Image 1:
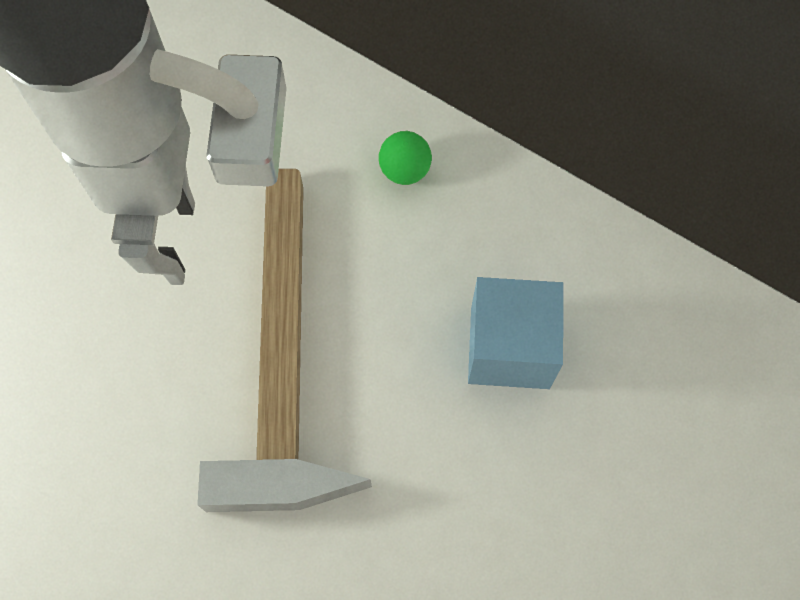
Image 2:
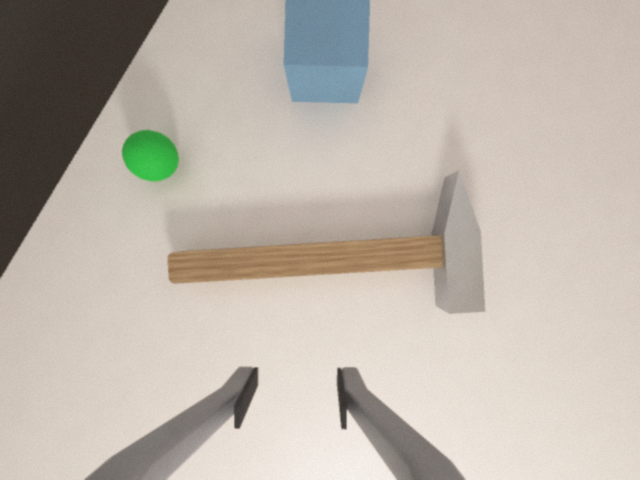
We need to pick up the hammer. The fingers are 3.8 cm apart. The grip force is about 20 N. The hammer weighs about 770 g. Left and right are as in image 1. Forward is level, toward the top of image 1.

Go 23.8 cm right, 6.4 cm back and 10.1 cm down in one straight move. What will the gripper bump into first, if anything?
The plastic cube
